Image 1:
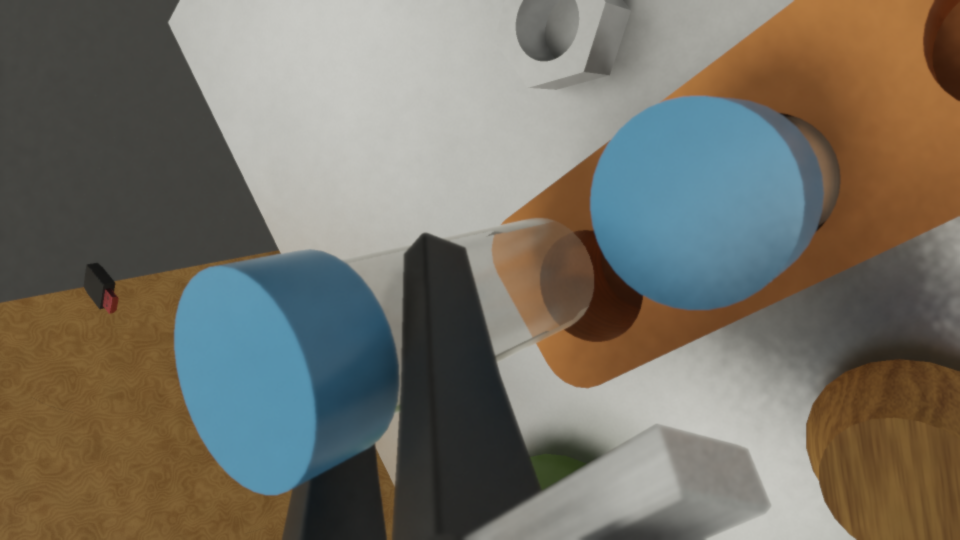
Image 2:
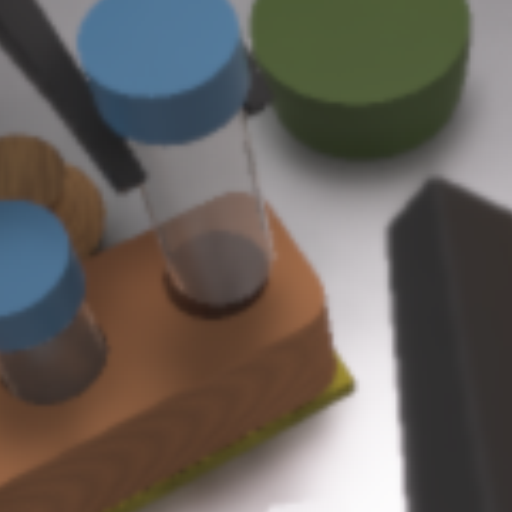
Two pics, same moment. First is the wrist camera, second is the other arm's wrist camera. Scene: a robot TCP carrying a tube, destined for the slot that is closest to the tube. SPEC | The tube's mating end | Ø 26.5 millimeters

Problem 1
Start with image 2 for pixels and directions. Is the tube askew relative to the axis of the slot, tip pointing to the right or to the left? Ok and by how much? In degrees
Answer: 0.0°

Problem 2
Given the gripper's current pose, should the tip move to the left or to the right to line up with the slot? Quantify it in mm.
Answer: 2.3 mm left

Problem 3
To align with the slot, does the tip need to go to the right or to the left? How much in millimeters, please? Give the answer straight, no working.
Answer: 2.3 mm left

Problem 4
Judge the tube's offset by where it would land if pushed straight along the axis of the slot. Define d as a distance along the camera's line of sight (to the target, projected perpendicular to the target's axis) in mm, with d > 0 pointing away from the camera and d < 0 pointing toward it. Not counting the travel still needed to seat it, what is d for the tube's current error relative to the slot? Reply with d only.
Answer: -6.5

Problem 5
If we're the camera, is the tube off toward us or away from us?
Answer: toward us
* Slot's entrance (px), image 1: (588, 286)
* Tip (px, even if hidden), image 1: (544, 274)
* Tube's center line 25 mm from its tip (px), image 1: (480, 297)
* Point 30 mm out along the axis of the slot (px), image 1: (522, 315)
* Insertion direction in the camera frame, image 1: [0.59, -0.18, 0.78]
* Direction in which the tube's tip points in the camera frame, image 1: [0.59, -0.18, 0.78]
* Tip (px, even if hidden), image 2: (222, 261)
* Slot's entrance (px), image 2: (216, 274)
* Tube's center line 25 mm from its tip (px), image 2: (205, 202)
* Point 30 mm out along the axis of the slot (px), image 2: (196, 205)
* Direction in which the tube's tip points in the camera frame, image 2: [0.02, 0.47, 0.88]
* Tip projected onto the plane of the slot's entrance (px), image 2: (230, 291)
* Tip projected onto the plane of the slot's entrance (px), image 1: (572, 264)
